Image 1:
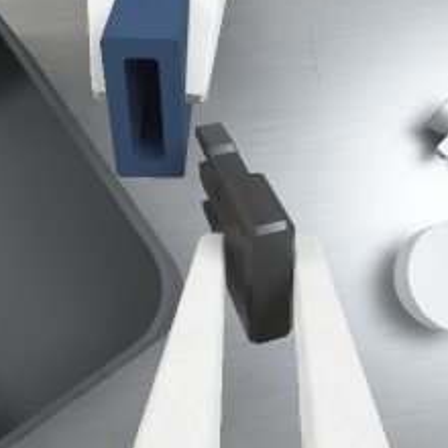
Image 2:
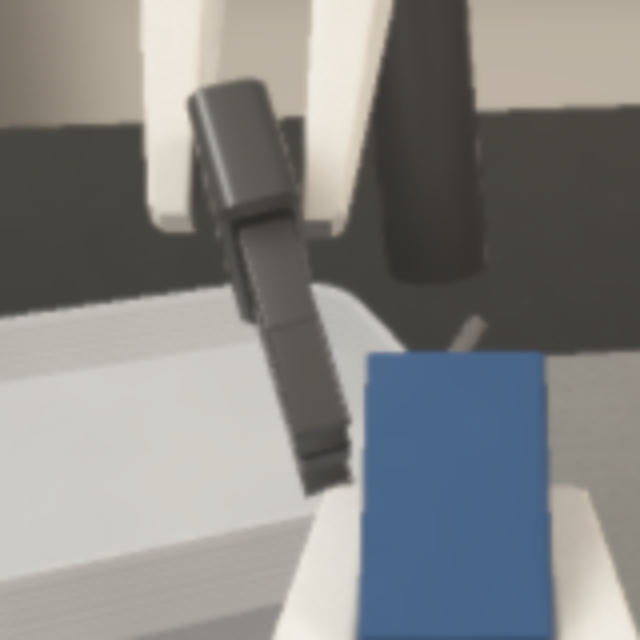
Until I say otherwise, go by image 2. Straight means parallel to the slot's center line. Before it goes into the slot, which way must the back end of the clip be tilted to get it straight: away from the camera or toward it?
The back end must be tilted 3° away from the camera.
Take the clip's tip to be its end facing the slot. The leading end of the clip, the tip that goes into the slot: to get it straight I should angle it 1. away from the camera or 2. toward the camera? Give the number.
2
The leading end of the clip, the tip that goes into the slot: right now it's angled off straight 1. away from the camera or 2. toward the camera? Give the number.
1
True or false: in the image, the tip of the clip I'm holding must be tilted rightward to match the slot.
False
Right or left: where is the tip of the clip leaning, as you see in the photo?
right
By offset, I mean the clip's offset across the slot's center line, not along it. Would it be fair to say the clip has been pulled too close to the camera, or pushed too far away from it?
pushed
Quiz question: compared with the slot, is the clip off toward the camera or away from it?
Away from it
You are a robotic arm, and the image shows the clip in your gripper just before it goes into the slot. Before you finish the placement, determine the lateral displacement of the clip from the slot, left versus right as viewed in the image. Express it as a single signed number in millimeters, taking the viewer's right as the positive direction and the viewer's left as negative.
-12.4 mm
